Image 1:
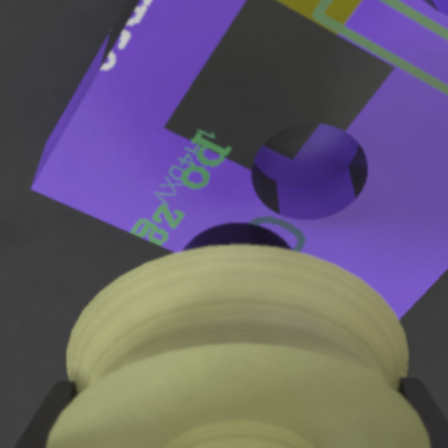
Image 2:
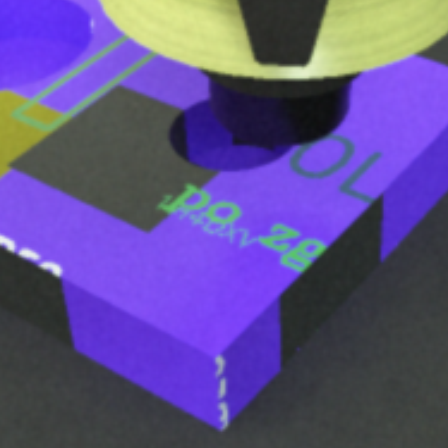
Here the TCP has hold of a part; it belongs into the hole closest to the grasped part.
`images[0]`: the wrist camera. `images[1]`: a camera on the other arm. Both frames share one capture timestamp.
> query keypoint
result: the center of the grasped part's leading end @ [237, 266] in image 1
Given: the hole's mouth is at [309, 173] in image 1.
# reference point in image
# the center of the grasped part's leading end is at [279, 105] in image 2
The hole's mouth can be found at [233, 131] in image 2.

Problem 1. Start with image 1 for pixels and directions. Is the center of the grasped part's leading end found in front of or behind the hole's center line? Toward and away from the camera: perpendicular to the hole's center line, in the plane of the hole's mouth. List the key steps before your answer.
Image 1: leading end at [237, 266], hole at [309, 173]
Image 2: leading end at [279, 105], hole at [233, 131]
Let g be the gap along the axis, d the offset away from image 1's camera, and s the offset to the right in image 1
s ≈ -13.8 mm
In image 1 it looks 13.1 mm out along the axis: 0.58 g + 0.81 d + 0.07 s = 13.1
In image 2 it looks 3.3 mm out along the axis: 0.81 g - 0.02 d + 0.59 s = 3.3
Solving: g = 14.3 mm, d = 7.1 mm
Answer: Behind
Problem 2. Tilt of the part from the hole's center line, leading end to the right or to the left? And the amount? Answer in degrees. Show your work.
Leading end at [237, 266]
30 mm back along its center line: [238, 422]
If it were straight, that would be at [242, 416]
The difference has a component of 5.0 px to the left
At about 7.43 px/mm, that's 5.0 / 7.43 = 0.7 mm
Its back end leans asin(0.7 / 30) = 1° that way, so its leading end points to the right
Answer: Right, 1°
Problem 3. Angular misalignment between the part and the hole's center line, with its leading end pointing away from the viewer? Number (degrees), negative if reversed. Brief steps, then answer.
If it were straight, the part would be seen about 41° from end-on
It's seen about 44° from end-on
Its back end leans 44 - 41 = 3° away from the viewer, so its leading end points toward the viewer
Answer: -3
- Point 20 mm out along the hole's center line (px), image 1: [322, 247]
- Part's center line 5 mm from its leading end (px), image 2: [280, 77]
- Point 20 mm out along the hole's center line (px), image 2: [227, 23]
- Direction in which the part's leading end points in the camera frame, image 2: [0.02, 0.76, 0.65]
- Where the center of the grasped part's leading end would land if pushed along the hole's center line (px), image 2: [281, 183]
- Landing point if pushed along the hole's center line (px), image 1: [235, 213]
